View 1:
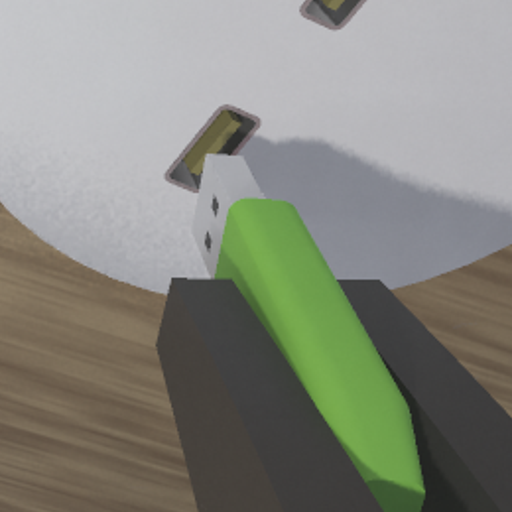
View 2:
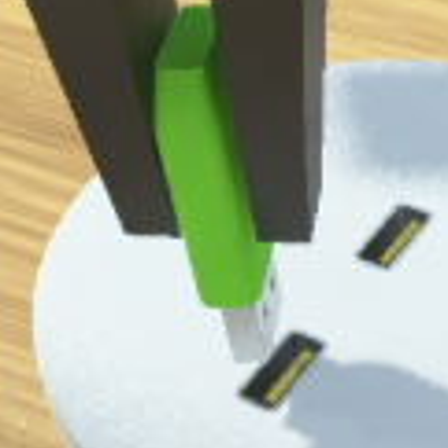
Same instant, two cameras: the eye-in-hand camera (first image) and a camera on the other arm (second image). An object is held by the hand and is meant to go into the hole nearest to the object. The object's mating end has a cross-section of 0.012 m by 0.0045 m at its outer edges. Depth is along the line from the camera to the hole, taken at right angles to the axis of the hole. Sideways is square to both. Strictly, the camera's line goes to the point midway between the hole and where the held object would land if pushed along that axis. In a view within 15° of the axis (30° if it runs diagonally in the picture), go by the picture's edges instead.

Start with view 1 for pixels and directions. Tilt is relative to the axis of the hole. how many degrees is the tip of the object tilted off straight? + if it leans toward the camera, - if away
-5°
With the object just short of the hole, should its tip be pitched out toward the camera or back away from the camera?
Out toward the camera
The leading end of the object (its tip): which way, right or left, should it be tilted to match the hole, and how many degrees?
Left, 2°
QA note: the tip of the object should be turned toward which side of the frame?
Left
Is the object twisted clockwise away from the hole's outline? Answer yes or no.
No
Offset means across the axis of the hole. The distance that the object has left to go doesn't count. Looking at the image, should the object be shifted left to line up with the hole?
No
